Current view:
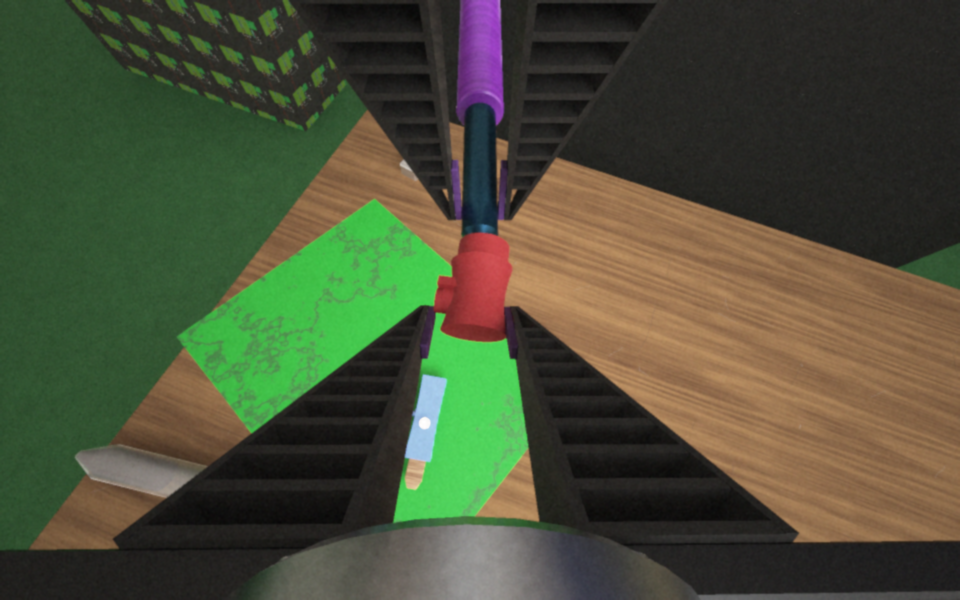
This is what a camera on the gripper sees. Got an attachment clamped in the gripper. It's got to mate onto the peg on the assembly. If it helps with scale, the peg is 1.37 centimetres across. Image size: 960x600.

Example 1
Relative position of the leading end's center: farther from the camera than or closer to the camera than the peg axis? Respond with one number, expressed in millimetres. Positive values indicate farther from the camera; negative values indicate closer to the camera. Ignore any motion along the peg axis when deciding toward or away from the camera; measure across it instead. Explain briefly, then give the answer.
Leading end at x=484, y=245, peg at x=479, y=239
Gap along the axis ≈ 3.0 mm
Pushed straight on, it lands at x=484, y=238
Its miss has a component of 0.8 px closer to the camera
Scale that way ≈ 1.4 px/mm
Offset = 0.8 / 1.4 = 0.6 mm
Answer: -0.6

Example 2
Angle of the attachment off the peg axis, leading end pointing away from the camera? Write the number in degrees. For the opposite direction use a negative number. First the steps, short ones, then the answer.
If it were straight, the attachment would be seen about 61° from end-on
It's seen about 61° from end-on
Its tail end leans 61 - 61 = 0°
Answer: 0

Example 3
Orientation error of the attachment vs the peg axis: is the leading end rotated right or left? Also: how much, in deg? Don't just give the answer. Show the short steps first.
Leading end at x=484, y=245
30 mm back along its center line: x=474, y=325
If it were straight, that would be at x=484, y=326
The difference has a component of 10.6 px left
At about 3.04 px/mm, that's 10.6 / 3.04 = 3.5 mm
Its tail end leans asin(3.5 / 30) = 7° that way, so its leading end points right
Answer: Right, 7°
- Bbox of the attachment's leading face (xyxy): [459, 232, 509, 257]
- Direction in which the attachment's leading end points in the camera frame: [0.12, -0.92, 0.36]
